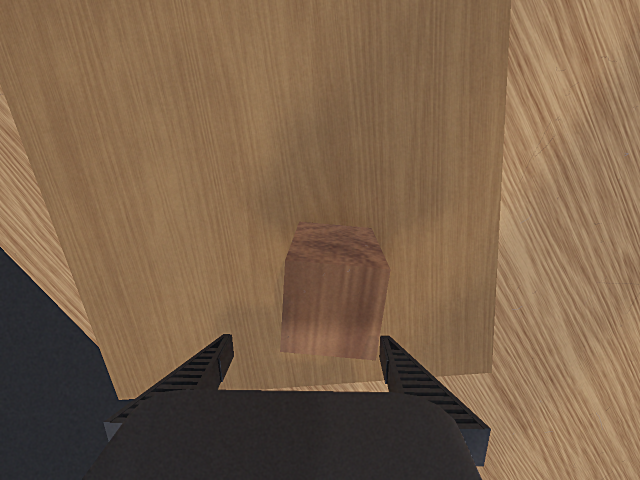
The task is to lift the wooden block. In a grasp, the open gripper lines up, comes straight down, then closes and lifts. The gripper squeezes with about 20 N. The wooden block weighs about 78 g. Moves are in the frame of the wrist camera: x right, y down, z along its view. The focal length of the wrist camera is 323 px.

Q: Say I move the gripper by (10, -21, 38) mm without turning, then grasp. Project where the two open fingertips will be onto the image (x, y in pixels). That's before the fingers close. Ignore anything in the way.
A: (270, 281) and (384, 281)

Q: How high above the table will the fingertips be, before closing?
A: 35 mm

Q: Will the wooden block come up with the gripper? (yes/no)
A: yes

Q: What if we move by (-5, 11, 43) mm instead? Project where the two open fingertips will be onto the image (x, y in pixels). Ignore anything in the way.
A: (245, 339) and (355, 340)

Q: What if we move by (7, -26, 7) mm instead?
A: (253, 279) and (392, 279)
